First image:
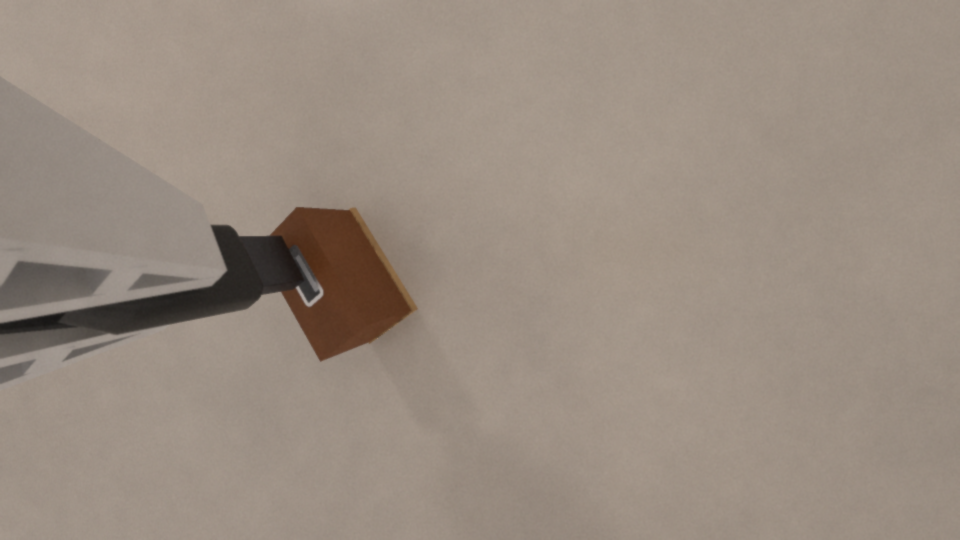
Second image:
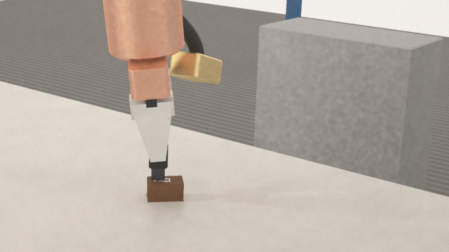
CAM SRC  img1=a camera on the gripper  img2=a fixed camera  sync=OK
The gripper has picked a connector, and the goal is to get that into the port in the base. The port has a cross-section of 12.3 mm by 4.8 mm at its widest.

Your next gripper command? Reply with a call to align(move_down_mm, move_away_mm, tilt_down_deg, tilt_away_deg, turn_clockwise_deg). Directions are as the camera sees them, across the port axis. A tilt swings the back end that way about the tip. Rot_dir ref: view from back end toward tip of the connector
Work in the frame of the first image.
align(3.3, -2.0, 0, 0, -3)

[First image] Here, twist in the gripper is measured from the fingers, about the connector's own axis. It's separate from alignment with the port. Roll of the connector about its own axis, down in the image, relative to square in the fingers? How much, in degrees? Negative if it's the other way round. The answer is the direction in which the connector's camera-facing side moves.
0.0
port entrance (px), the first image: [301, 275]
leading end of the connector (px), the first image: [288, 262]
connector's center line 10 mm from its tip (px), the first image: [247, 266]
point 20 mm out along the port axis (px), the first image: [214, 287]
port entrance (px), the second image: [162, 180]
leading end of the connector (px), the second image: [157, 178]
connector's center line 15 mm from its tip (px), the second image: [158, 163]
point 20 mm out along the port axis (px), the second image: [162, 160]
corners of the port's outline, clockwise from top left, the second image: [155, 179], [168, 178], [169, 181], [155, 181]
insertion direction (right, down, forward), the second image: [-0.05, 0.92, 0.38]
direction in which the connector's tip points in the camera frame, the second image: [-0.05, 0.92, 0.38]
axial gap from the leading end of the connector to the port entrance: 1.5 mm
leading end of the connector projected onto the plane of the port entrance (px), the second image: [157, 180]
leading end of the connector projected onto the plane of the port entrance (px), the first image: [293, 262]

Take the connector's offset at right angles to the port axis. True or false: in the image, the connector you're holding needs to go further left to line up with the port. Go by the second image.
False
